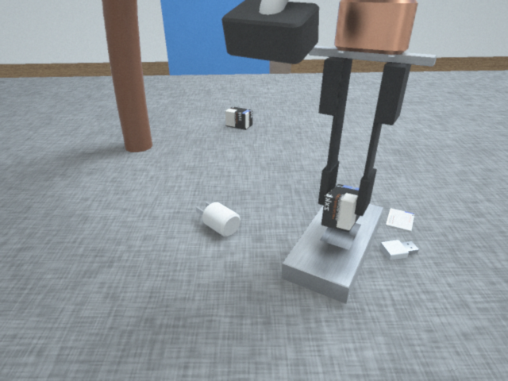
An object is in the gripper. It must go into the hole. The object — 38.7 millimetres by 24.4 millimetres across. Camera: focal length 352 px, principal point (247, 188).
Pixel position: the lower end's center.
(340, 221)
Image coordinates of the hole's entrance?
(341, 232)
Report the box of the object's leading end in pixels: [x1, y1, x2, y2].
[322, 211, 358, 232]
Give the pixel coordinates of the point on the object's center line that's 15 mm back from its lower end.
(343, 206)
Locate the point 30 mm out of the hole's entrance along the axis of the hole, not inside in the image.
(345, 205)
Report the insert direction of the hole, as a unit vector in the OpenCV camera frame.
[0.02, 0.85, 0.52]
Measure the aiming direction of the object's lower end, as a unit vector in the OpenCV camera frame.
[-0.05, 0.94, 0.34]
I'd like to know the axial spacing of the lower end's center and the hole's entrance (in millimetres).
13.4
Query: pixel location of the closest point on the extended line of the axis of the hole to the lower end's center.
(342, 220)
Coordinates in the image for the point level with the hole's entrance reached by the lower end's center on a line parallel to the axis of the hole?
(339, 233)
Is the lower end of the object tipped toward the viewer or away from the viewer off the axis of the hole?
toward
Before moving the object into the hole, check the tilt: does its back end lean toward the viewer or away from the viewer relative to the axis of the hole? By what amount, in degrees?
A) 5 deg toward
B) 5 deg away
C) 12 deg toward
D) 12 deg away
D
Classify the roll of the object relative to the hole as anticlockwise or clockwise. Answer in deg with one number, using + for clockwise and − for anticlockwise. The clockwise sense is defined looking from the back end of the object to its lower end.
0
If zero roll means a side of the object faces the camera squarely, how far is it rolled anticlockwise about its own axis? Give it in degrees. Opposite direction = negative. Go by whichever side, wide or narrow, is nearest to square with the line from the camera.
-12
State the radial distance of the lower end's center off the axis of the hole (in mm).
2.7
